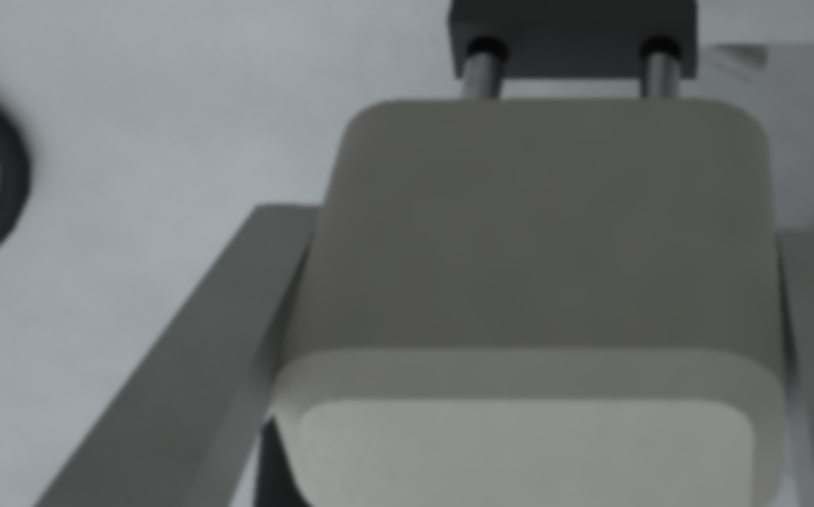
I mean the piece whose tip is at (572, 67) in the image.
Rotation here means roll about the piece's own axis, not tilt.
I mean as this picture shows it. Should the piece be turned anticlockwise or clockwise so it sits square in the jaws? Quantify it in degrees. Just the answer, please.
clockwise, 4°
